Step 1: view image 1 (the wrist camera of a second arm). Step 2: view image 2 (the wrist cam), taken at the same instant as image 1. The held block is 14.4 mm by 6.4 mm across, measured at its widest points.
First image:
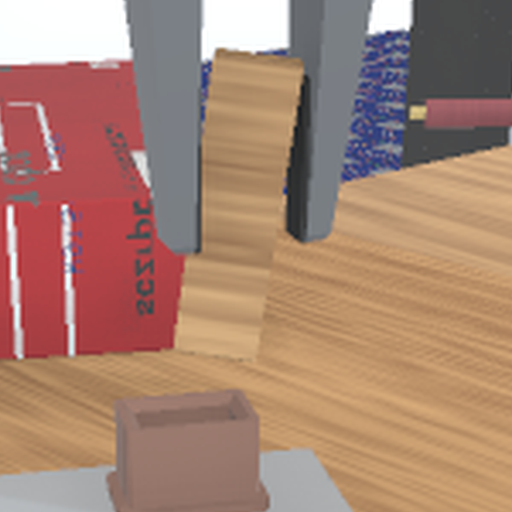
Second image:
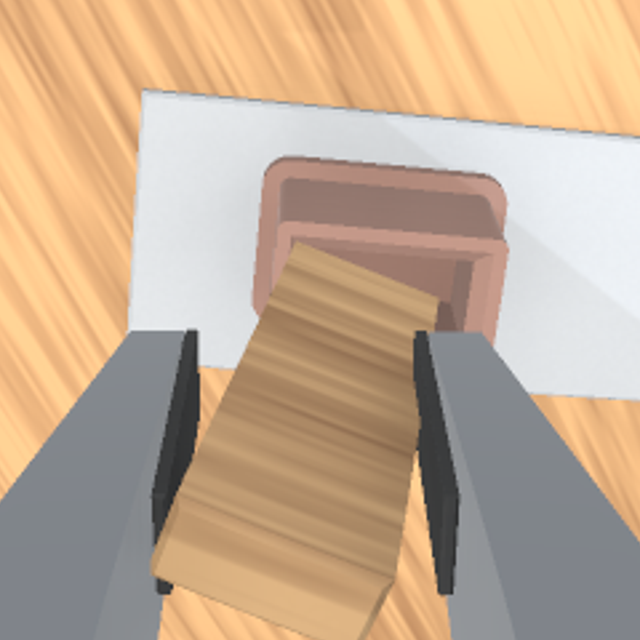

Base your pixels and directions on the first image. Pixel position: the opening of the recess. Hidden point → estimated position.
x=186, y=409
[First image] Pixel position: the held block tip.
x=214, y=352
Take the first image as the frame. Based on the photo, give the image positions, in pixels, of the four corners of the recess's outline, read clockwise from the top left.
x=133, y=404, x=228, y=396, x=239, y=415, x=142, y=424
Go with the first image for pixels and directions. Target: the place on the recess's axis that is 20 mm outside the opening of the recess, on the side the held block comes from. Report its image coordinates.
x=185, y=301
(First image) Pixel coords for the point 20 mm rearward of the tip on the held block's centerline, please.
x=232, y=237
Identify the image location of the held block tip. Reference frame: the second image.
x=356, y=297
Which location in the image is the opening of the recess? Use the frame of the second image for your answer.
x=385, y=303
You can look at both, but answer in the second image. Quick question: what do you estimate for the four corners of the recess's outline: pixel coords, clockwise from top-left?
x=305, y=251, x=476, y=266, x=463, y=352, x=296, y=338
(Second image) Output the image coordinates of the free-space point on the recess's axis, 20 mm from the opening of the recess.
x=397, y=387
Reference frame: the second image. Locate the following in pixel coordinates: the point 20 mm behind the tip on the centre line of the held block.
x=328, y=387
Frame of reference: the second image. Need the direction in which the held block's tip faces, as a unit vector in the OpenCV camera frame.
[0.15, -0.25, 0.96]
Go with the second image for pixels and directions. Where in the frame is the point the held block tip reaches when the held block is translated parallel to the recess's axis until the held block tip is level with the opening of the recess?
x=352, y=252
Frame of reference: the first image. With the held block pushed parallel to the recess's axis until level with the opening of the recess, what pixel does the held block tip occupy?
x=214, y=418
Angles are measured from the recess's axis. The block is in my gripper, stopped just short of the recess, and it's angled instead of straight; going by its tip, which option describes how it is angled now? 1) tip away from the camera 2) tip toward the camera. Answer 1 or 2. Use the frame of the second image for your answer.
1
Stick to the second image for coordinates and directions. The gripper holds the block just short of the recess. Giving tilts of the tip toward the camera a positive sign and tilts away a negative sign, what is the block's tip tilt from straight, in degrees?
-2°
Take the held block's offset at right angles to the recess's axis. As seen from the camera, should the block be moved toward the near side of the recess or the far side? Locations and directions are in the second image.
far
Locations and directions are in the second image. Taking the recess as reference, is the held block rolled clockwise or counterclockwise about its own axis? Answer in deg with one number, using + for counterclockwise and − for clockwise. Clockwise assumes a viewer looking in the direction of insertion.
-15
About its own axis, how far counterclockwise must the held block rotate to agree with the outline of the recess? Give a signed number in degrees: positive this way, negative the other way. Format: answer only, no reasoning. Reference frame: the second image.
15
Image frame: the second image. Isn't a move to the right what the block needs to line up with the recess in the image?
Yes
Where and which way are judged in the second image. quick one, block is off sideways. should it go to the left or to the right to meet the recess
to the right
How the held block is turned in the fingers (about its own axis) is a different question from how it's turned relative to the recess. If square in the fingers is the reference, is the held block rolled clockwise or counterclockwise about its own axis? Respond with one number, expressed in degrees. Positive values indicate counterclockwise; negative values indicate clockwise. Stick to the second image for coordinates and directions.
-20
